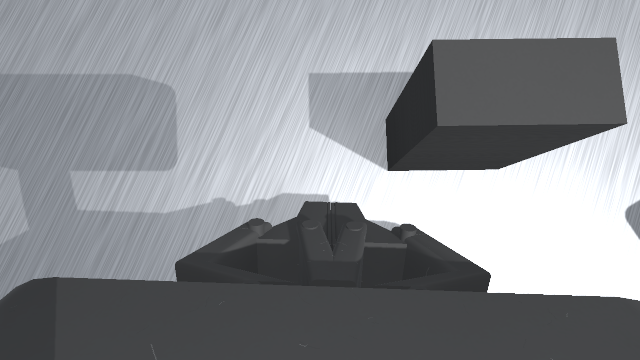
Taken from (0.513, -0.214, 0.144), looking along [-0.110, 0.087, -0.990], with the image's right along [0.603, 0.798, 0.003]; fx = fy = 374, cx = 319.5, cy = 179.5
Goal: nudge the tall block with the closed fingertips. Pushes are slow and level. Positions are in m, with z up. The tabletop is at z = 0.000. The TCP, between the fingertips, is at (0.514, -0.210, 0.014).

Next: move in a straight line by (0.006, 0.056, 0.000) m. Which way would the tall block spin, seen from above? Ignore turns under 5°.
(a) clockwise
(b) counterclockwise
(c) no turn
c

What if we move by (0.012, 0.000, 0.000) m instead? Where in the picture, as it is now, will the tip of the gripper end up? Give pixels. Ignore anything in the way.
(351, 258)
